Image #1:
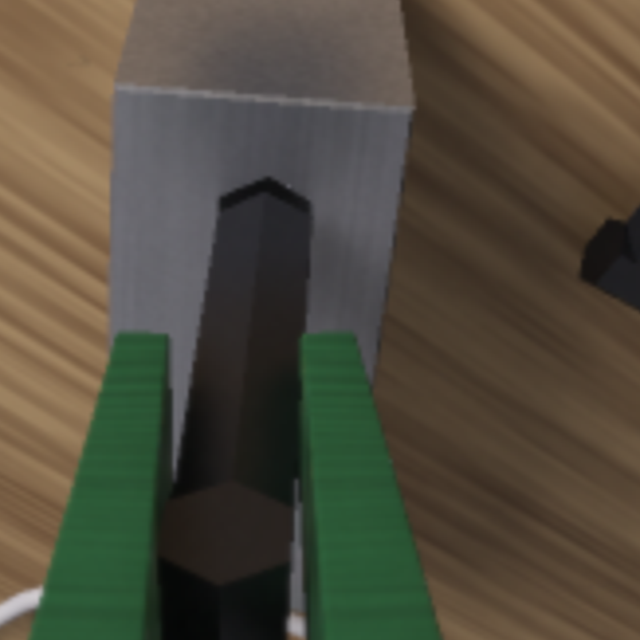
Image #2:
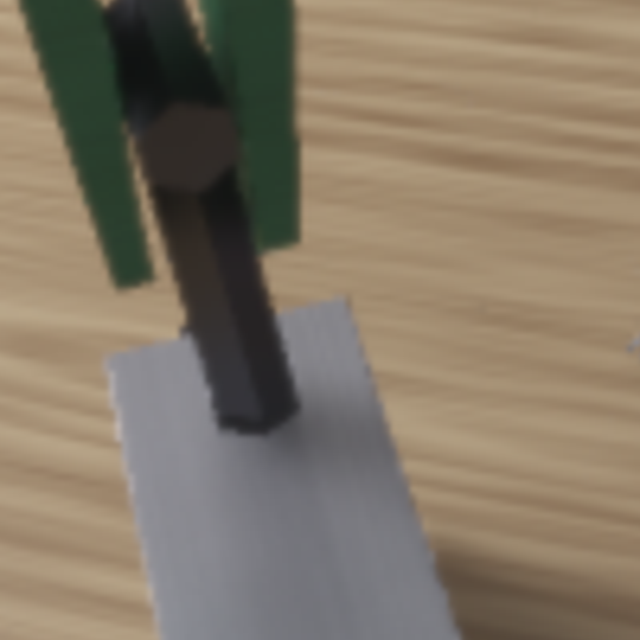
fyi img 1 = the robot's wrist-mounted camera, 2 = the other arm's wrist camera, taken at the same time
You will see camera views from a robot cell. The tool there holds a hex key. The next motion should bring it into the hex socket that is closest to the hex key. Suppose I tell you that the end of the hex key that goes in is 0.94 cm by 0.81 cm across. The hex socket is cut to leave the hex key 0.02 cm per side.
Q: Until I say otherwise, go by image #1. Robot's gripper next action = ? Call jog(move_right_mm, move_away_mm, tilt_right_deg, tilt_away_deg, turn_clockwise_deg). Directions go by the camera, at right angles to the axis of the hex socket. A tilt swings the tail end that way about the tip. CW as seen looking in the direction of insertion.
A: jog(0.0, 0.0, 2, 0, 4)
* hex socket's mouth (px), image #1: (264, 223)
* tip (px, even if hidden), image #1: (264, 234)
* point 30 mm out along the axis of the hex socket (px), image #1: (252, 446)
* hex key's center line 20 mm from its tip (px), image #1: (249, 375)
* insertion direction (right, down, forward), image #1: [0.05, -0.47, 0.88]
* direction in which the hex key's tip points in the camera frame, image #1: [0.08, -0.47, 0.88]
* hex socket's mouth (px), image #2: (255, 403)
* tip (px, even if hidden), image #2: (252, 391)
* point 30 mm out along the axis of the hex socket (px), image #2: (196, 168)
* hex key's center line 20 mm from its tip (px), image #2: (207, 239)
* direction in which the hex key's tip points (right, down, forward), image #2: [0.14, 0.79, 0.60]
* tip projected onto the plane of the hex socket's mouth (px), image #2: (255, 403)
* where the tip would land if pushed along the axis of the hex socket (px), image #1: (265, 223)

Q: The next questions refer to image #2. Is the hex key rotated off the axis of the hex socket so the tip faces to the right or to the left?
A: right

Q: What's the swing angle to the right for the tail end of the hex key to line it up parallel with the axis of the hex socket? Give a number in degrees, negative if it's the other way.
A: 1.7
